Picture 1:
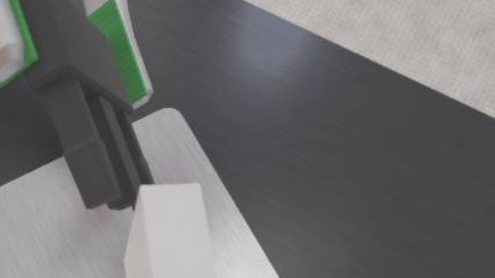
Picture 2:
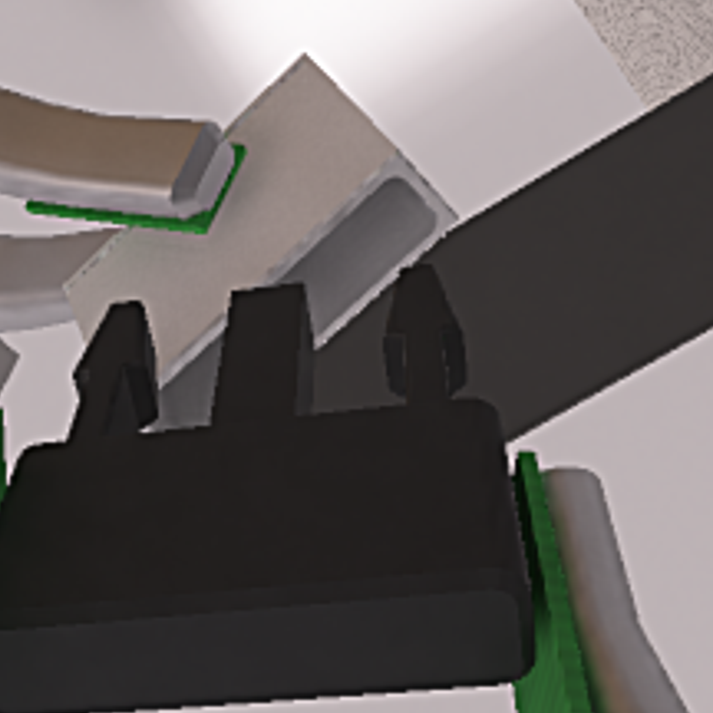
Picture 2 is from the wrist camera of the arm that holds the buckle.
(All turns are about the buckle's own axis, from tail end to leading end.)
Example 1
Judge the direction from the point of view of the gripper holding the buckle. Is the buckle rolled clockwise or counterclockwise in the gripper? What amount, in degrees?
13° counterclockwise

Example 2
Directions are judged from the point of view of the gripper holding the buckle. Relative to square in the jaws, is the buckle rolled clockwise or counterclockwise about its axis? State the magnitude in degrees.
13° counterclockwise

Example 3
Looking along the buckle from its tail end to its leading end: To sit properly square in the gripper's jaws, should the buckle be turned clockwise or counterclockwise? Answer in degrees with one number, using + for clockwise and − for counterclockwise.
13

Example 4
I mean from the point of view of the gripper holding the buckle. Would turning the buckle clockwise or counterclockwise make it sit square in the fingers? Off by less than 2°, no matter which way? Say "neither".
Clockwise
